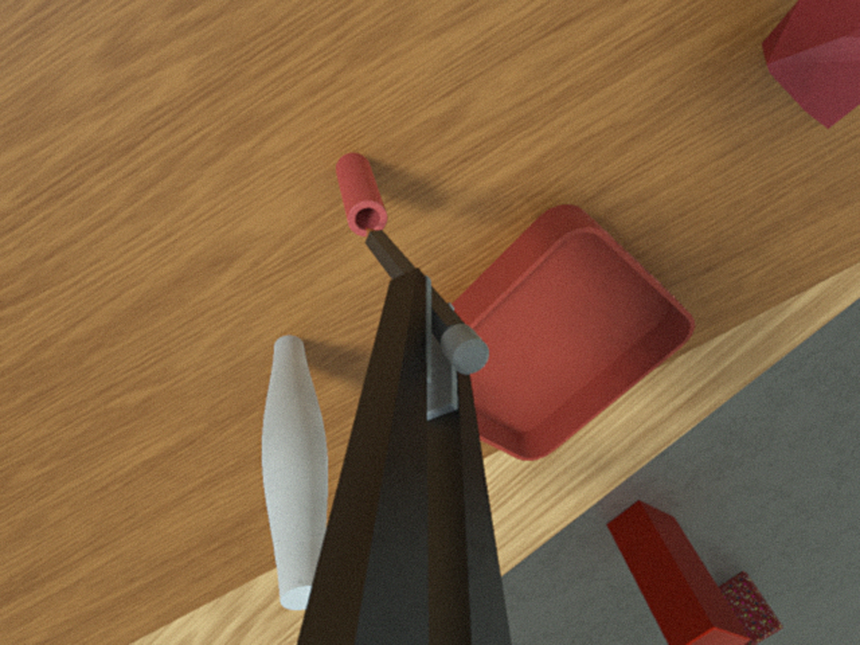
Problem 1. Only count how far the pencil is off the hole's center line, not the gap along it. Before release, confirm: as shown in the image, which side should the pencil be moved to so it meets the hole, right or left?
Right
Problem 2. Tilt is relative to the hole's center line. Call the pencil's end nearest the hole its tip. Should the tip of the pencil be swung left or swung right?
It should be swung right.
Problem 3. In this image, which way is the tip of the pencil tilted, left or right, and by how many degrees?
Left, 8 degrees
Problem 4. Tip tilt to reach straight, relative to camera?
10° toward the camera.
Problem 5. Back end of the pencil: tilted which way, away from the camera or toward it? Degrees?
Toward the camera, 10°
